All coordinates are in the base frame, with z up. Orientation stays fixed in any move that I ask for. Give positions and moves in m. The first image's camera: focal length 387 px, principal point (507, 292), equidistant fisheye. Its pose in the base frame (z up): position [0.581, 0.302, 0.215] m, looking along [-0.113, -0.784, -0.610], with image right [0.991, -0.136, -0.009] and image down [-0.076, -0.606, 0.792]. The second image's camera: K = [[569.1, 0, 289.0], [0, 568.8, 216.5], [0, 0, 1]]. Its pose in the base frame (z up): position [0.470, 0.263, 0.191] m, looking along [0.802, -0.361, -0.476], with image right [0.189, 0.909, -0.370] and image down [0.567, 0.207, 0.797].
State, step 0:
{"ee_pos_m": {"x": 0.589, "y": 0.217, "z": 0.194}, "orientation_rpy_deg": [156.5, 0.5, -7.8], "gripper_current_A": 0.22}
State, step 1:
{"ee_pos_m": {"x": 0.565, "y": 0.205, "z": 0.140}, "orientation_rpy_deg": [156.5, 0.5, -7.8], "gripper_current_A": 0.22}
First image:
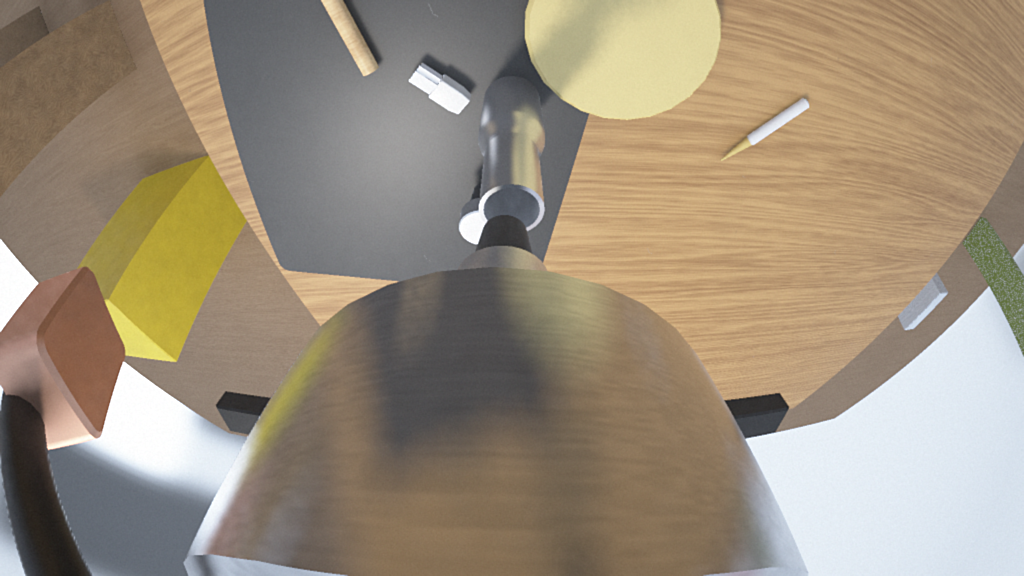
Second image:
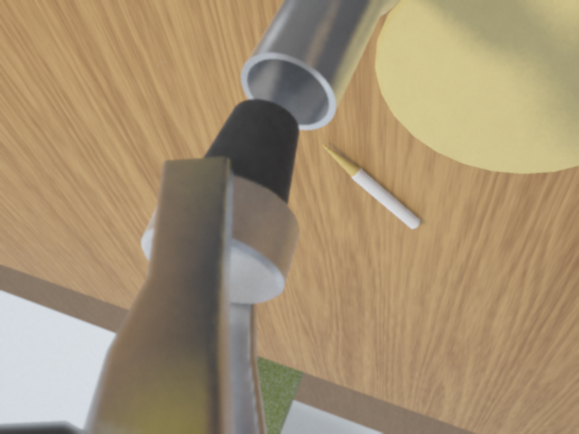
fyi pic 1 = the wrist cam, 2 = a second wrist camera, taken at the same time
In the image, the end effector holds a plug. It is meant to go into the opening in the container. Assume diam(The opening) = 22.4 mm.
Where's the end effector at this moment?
{"x": 0.565, "y": 0.205, "z": 0.140}
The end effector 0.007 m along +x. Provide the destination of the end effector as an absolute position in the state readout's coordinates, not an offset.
{"x": 0.572, "y": 0.205, "z": 0.140}
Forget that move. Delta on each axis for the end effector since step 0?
{"x": -0.024, "y": -0.012, "z": -0.054}
